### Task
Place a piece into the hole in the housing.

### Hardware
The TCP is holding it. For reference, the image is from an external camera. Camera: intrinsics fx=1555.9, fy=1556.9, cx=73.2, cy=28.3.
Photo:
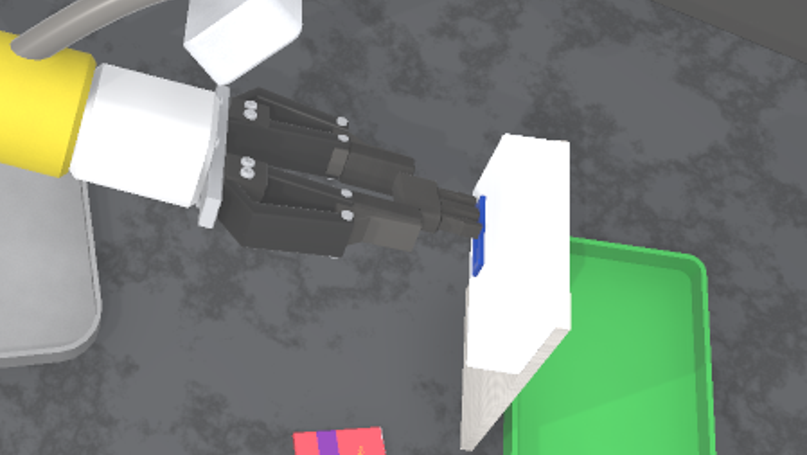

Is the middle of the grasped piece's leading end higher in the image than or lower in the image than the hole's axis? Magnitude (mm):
Higher, 7.0 mm
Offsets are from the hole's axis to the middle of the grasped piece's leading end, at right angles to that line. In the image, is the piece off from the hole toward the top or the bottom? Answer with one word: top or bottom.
top
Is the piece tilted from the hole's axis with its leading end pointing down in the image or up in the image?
Down
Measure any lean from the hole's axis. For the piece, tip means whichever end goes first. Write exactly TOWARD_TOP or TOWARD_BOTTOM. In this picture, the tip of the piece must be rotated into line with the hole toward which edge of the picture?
TOWARD_TOP
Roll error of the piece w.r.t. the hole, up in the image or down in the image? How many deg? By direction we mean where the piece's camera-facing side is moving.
Up, 32°
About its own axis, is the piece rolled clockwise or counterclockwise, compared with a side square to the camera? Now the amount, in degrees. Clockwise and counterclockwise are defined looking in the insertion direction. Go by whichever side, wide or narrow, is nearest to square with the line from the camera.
Clockwise, 30°
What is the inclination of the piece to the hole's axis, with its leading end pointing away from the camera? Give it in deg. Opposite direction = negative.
4
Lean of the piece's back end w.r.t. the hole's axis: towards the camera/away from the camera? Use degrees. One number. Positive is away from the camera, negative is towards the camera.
-4
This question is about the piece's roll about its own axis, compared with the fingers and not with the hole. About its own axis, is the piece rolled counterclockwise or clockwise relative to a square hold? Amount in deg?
0°
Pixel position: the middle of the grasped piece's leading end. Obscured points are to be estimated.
(477, 218)
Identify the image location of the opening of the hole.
(476, 235)
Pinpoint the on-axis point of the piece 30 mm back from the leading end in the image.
(406, 199)
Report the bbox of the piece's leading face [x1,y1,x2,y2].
[471, 196, 482, 239]
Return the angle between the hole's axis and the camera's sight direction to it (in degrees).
79°
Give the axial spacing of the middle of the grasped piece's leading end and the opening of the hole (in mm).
0.6 mm
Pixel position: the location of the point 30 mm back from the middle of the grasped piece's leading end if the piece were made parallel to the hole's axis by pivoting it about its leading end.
(403, 207)
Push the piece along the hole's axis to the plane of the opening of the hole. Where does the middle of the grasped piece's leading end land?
(478, 218)
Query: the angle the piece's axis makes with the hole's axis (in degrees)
7°
